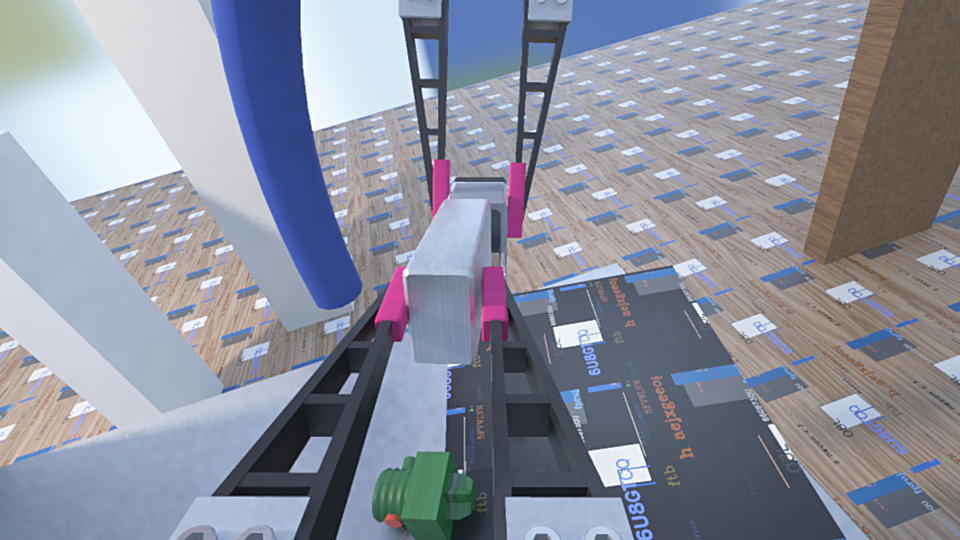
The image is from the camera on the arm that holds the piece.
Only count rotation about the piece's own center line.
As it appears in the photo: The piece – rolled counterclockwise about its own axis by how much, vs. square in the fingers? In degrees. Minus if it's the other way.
1
